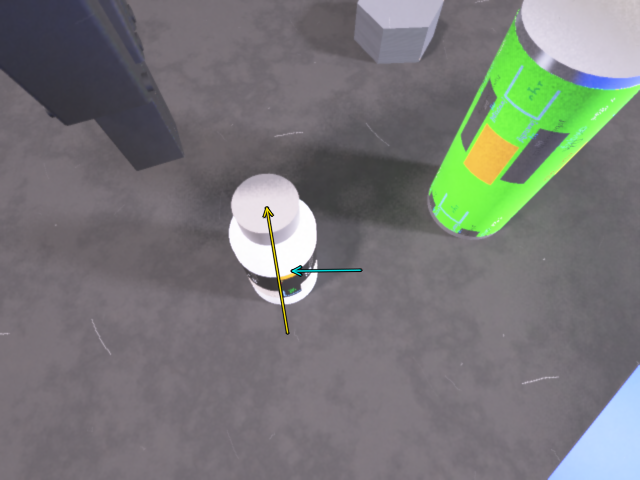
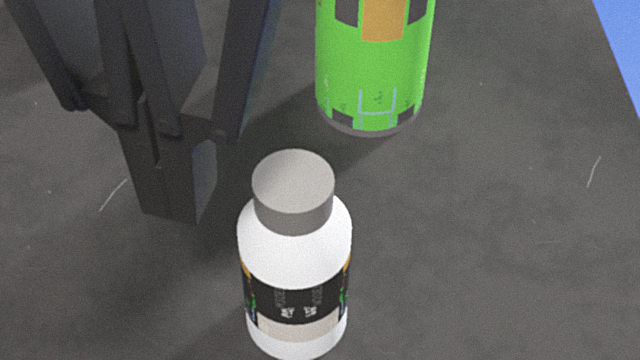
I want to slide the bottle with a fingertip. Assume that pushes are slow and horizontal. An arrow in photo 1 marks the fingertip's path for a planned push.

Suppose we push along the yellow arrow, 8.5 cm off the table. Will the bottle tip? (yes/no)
yes
